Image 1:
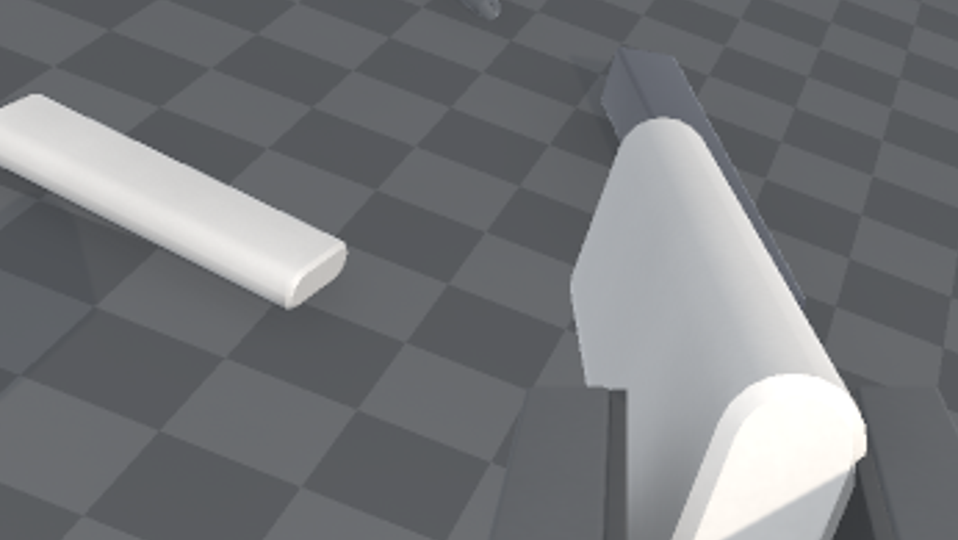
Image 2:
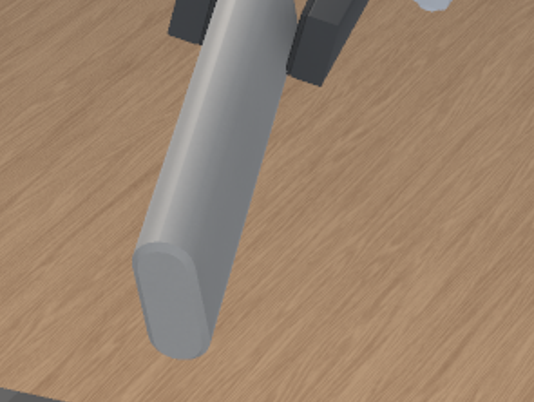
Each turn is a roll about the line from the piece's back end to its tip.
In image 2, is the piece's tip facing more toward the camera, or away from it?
Toward

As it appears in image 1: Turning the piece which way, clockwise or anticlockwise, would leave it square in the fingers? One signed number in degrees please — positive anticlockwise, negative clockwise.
20

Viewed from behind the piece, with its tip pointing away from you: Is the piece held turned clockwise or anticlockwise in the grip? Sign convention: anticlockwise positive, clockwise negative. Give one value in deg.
-20

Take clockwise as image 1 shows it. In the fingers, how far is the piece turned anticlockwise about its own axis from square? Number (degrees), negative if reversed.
-20
